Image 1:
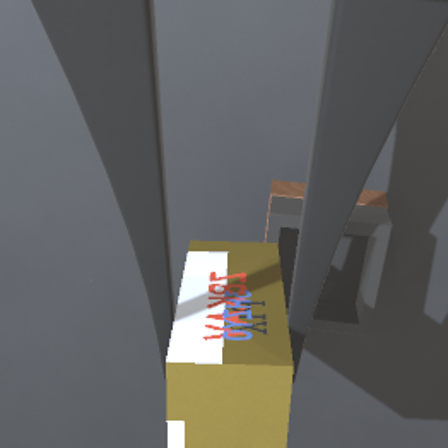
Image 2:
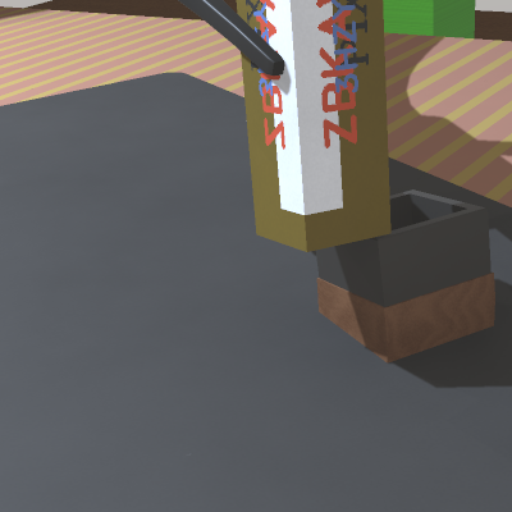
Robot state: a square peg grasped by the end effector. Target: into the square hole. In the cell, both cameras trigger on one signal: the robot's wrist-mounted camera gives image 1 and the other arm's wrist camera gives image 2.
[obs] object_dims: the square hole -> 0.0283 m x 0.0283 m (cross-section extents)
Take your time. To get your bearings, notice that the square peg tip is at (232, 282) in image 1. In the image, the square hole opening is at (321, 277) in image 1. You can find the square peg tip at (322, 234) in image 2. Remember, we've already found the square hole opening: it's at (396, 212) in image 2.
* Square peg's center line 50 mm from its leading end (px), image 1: (229, 360)
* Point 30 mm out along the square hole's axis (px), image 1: (323, 319)
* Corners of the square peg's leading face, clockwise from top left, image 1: (190, 240), (277, 242), (272, 321), (190, 319)
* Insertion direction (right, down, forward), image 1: [0.11, -0.50, 0.86]
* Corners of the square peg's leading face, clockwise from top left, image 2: (256, 234), (336, 218), (391, 233), (307, 252)
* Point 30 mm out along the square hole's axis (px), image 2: (386, 103)
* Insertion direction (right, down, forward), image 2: [0.13, 0.91, 0.40]
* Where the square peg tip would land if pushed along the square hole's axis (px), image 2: (323, 238)
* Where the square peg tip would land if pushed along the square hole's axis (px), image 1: (232, 280)

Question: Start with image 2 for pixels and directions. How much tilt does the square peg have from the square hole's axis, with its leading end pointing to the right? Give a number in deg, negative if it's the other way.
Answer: -4

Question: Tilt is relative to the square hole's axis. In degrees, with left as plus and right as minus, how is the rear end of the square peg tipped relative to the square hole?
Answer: -4°

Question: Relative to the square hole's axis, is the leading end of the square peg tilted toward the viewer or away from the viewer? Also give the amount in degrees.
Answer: Toward, 2°

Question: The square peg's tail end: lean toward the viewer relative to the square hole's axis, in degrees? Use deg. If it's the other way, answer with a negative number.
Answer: -2

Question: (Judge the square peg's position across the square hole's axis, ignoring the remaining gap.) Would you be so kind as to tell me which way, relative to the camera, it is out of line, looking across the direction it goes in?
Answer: Toward the camera

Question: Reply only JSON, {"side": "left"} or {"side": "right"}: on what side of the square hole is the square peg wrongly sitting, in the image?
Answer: {"side": "left"}

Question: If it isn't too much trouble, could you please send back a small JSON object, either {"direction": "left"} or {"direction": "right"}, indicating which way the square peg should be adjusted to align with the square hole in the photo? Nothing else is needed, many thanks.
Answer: {"direction": "right"}
